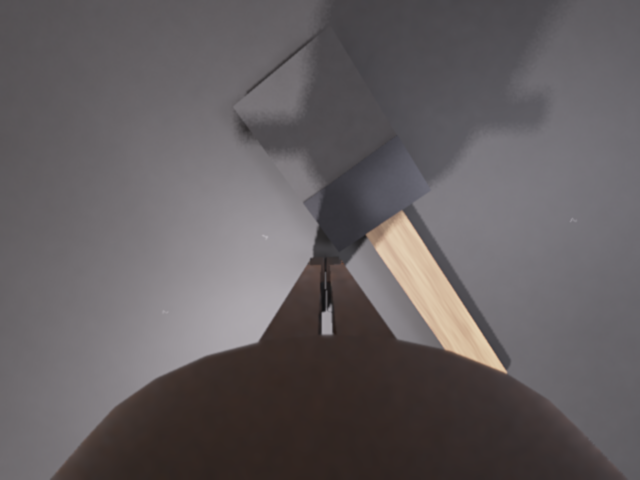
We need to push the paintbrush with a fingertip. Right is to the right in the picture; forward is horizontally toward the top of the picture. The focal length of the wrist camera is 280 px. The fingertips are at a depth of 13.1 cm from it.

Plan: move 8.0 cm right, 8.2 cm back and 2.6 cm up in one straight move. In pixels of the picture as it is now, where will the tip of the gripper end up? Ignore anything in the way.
[501, 461]

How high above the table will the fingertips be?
3.1 cm

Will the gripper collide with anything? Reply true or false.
false
